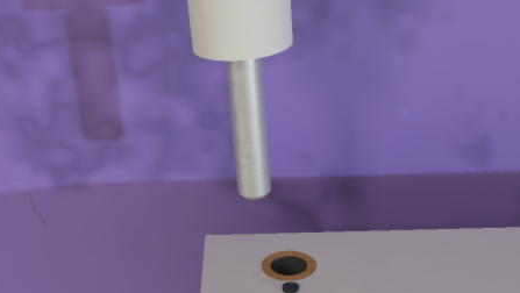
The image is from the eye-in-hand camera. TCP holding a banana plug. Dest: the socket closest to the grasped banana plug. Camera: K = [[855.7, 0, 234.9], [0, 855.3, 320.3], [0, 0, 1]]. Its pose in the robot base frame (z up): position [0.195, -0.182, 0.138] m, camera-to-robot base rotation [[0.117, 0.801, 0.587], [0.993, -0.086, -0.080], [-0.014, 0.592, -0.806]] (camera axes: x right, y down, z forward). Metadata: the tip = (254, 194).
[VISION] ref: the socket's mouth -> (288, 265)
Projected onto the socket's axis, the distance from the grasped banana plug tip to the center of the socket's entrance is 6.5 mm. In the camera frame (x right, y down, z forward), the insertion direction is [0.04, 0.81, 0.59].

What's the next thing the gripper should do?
Swing the banana plug's tail end 3° right and 2° closer to the camera, pivoting on its tip. Move the banana plug 4.0 mm right and 6.0 mm closer to the camera. Then push it straight in.
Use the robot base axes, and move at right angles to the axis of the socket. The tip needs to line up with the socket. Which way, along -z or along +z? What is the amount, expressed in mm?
+z, 6.0 mm
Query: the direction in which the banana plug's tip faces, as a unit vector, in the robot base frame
[1.00, -0.03, 0.04]
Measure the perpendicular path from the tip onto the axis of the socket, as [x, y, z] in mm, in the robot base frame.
[0.3, 3.9, 6.0]
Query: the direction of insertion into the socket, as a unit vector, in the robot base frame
[1.00, -0.08, 0.00]
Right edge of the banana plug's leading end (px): (266, 193)
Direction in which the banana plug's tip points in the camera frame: [0.09, 0.83, 0.55]
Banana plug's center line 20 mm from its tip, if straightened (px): (250, 28)
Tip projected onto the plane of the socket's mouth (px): (256, 240)
